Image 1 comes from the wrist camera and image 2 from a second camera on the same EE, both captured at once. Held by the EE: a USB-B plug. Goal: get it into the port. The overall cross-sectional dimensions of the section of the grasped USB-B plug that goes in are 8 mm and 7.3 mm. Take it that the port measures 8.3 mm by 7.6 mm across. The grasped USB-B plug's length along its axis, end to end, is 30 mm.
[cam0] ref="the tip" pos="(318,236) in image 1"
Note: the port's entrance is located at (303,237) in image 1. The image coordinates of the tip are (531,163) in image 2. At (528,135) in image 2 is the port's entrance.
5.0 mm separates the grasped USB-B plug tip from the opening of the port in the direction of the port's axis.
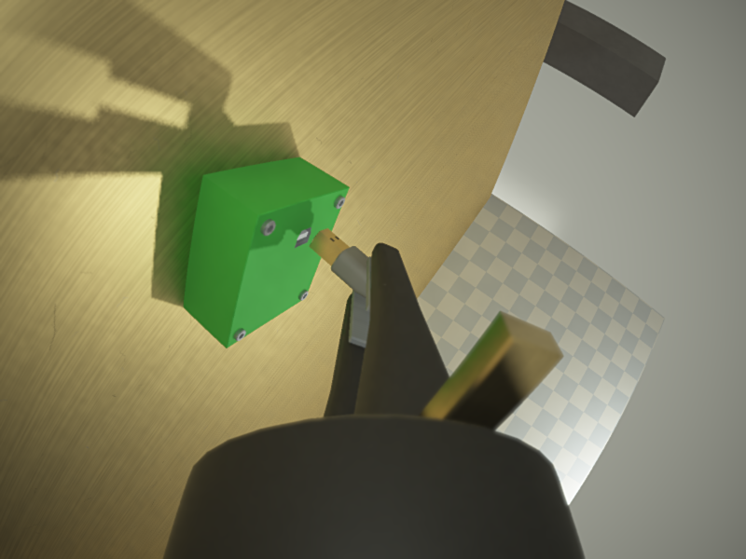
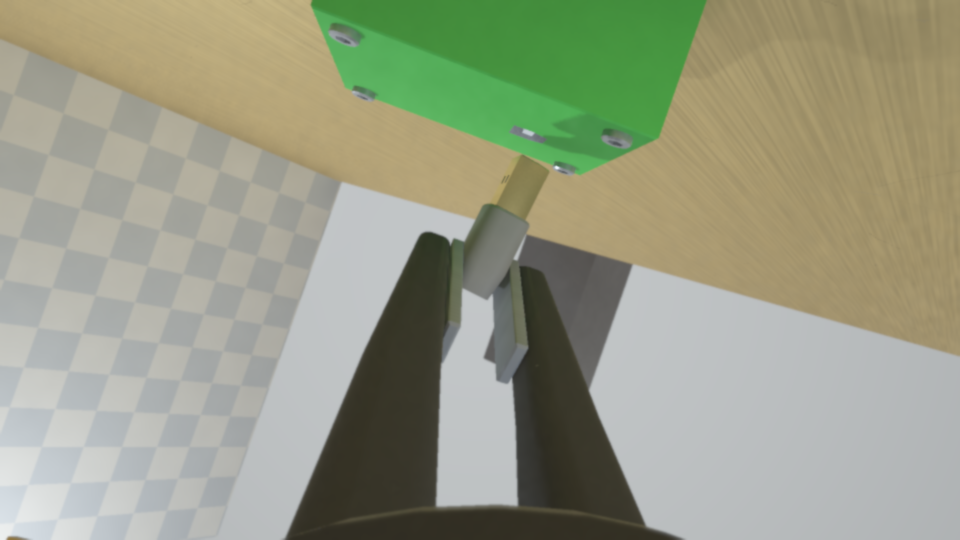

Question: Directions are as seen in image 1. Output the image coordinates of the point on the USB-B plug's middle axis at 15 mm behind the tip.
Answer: (348,262)

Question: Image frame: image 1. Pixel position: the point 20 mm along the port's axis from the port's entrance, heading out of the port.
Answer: (345,266)

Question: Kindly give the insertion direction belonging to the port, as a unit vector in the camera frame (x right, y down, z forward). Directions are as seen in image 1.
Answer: [-0.80, -0.56, 0.23]

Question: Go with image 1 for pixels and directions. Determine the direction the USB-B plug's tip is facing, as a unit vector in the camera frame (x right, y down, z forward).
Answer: [-0.75, -0.65, 0.15]

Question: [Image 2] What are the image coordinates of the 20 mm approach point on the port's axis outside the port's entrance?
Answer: (496,224)

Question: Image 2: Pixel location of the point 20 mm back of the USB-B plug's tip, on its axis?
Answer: (489,247)

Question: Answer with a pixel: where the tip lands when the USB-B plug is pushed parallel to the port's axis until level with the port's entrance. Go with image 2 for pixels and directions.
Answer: (539,141)

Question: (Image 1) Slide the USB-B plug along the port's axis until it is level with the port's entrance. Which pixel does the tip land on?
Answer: (308,229)

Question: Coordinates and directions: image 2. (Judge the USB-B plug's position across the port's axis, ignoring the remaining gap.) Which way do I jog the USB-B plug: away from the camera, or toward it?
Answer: toward

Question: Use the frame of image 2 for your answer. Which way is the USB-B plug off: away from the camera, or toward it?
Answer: away

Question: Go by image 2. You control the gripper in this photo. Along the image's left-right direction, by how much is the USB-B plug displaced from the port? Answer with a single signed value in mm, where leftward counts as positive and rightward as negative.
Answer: -2.8 mm

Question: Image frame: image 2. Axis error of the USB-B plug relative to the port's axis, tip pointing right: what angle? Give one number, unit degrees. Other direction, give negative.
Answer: 8

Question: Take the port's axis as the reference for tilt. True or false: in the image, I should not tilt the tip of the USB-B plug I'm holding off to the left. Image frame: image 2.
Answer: False

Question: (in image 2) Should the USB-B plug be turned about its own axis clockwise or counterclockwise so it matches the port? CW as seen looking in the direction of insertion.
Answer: Counterclockwise
